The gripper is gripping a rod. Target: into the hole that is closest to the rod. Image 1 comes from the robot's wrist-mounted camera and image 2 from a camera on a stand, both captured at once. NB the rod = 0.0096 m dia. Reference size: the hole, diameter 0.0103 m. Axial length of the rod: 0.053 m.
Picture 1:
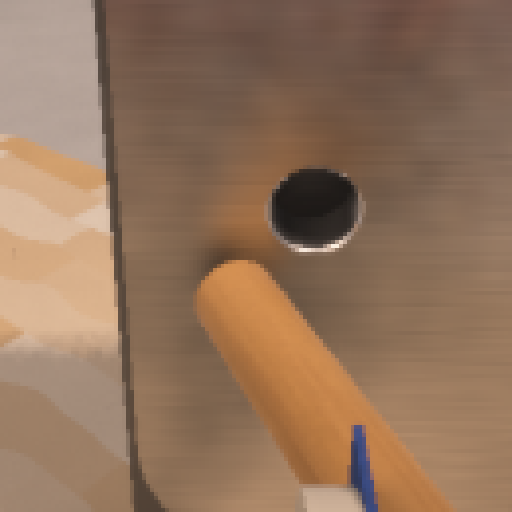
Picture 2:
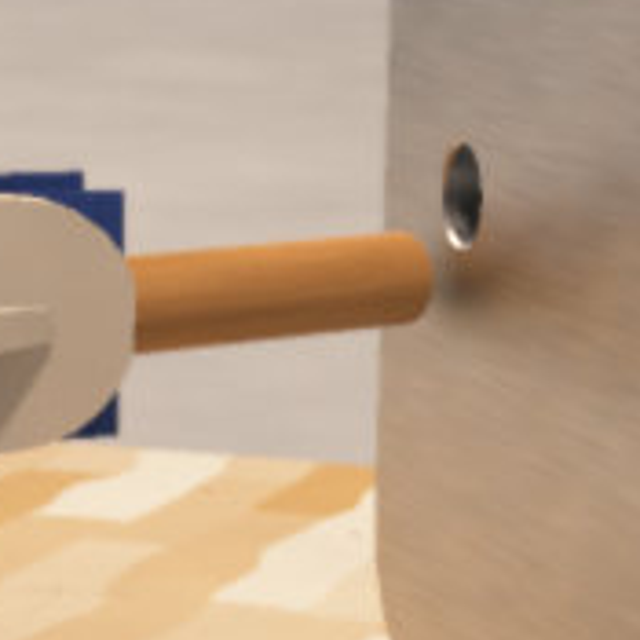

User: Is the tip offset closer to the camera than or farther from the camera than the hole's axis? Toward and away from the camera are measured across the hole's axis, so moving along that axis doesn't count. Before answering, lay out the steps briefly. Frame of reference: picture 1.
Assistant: Picture 1: tip at (231, 293), hole at (314, 211)
Picture 2: tip at (406, 277), hole at (461, 195)
Let g be the gap along the axis, d the offset away from picture 1's camera, and s the offset to the right in picture 1
s ≈ -10.1 mm
In picture 1 it looks 8.1 mm out along the axis: 0.49 g + 0.87 d + 0.09 s = 8.1
In picture 2 it looks 5.9 mm out along the axis: 0.93 g + 0.03 d - 0.37 s = 5.9
Solving: g = 2.0 mm, d = 9.2 mm
So: farther
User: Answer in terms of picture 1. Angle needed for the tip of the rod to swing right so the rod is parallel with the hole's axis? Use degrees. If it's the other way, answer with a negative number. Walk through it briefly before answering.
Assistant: Tip at (231, 293)
30 mm back along its center line: (350, 463)
If it were straight, that would be at (230, 484)
The difference has a component of 121.3 px right
At about 11.23 px/mm, that's 121.3 / 11.23 = 10.8 mm
Its back end leans asin(10.8 / 30) = 21° that way, so its tip points left
So: 21
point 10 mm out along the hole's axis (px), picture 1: (321, 258)
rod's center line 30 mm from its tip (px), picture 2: (176, 301)
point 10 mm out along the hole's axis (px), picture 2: (368, 198)
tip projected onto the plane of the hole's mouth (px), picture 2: (425, 277)
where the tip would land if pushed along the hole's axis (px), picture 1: (231, 284)
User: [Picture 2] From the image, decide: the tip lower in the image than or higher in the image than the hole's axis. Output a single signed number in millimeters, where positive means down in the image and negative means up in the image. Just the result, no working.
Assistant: 8.2
